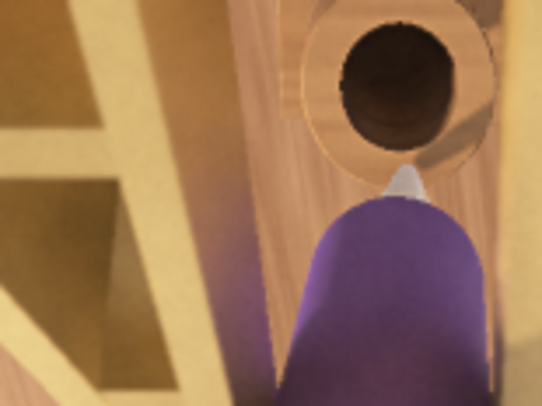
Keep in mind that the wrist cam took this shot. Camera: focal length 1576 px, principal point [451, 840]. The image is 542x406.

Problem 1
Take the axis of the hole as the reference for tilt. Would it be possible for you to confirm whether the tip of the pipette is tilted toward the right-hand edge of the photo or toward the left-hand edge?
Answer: It is tilted toward the right-hand edge.
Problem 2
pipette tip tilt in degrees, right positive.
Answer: 3.2
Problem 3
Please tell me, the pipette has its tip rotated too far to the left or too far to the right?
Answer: Too far to the right.
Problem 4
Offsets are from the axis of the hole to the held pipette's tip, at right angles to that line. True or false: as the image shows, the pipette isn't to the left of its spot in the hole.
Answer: True
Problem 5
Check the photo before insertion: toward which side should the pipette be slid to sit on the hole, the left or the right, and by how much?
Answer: The left, 0.7 mm
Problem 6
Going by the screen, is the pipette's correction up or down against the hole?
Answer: The correction is up on the screen.
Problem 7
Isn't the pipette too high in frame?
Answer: No
